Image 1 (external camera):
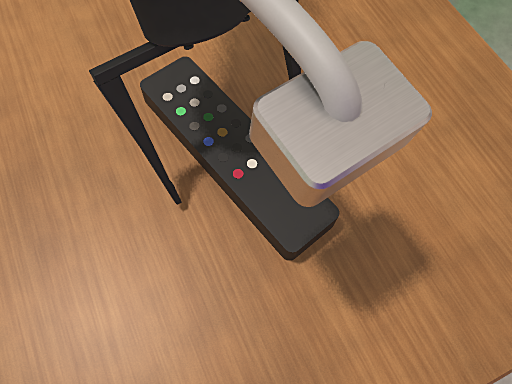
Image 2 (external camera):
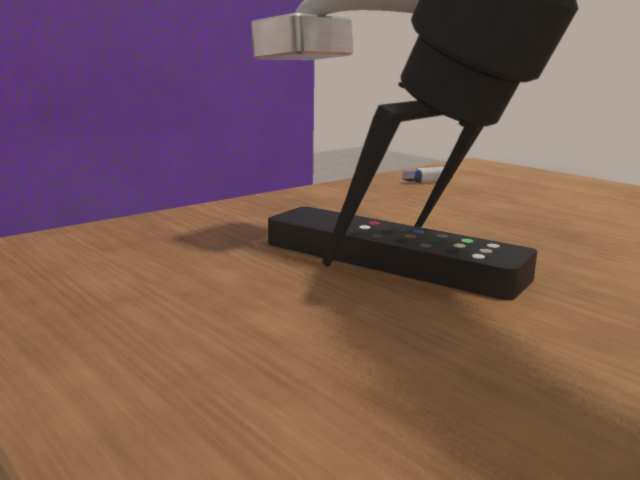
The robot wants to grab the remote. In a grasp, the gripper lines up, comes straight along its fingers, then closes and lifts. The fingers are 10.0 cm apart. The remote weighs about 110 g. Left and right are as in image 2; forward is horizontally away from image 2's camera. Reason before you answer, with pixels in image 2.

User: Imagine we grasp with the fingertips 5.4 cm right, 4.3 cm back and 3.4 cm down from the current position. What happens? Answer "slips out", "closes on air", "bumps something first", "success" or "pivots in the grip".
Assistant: Open fingertips: [429, 352] and [505, 297]
Their height above the table: -2.6 cm
Way in: a finger hits the table at [455, 316].
Answer: bumps something first
